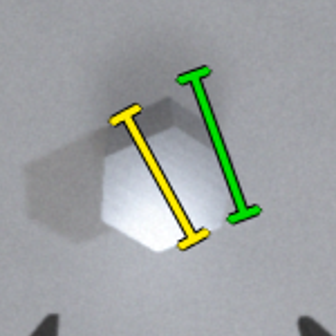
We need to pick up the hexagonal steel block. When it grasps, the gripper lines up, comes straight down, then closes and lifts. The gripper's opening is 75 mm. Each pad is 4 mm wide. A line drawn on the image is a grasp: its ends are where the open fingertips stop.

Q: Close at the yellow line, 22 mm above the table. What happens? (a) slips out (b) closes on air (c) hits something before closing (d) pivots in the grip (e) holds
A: e
